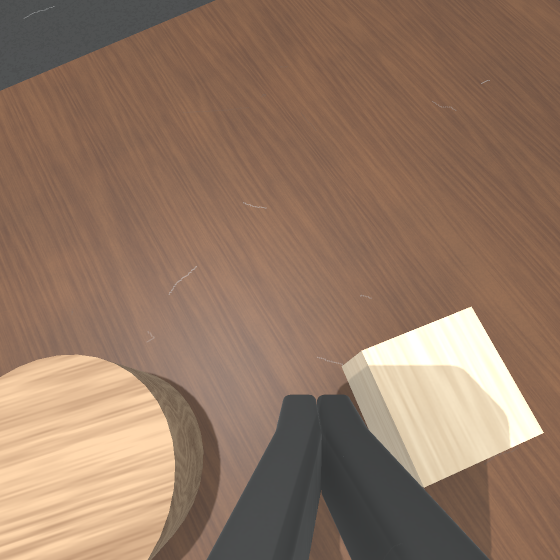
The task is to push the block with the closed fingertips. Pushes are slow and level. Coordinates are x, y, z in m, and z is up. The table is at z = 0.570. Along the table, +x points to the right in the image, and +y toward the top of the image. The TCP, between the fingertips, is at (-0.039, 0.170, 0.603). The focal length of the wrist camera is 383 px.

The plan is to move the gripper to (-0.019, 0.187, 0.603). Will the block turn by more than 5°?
Yes.
